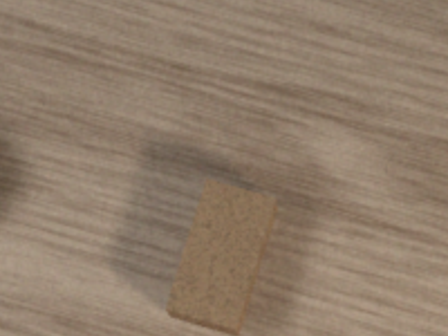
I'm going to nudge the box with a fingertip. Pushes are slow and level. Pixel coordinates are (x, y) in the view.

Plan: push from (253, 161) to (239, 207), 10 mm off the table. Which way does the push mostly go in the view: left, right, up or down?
down

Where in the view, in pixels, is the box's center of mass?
(222, 258)

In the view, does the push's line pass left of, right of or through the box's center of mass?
Through it

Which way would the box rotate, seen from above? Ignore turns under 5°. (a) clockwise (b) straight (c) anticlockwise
b
